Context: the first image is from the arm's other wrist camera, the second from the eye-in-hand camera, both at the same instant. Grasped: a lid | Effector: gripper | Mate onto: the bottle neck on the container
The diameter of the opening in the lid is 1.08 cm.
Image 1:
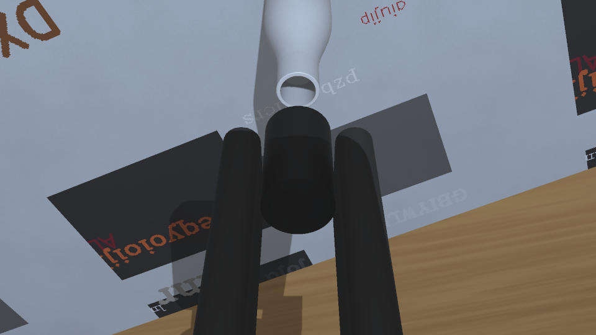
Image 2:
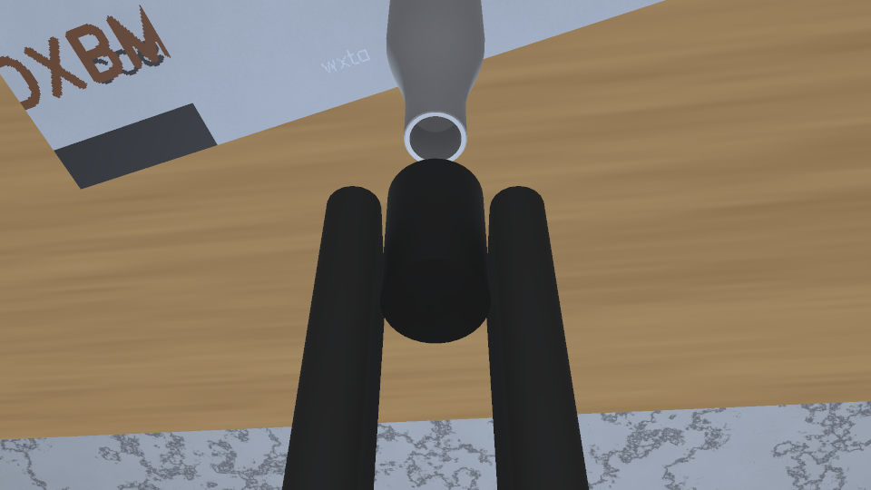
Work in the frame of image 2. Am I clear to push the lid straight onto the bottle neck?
Yes. It's lined up and straight, so guide it straight on.
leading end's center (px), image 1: x=298, y=132
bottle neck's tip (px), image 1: x=297, y=91
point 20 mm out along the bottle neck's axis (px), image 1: x=297, y=142
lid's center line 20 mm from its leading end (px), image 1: x=298, y=193
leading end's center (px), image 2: x=435, y=198
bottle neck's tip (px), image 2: x=435, y=139
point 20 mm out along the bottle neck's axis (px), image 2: x=435, y=209
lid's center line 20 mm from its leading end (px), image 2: x=435, y=283
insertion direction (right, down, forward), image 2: [0.00, -0.59, 0.80]
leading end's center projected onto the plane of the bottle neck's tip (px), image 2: x=435, y=140
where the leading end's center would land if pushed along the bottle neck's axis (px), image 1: x=298, y=90

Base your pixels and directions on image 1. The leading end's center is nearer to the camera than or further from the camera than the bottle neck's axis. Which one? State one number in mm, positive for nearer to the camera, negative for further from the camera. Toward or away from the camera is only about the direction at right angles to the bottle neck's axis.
0
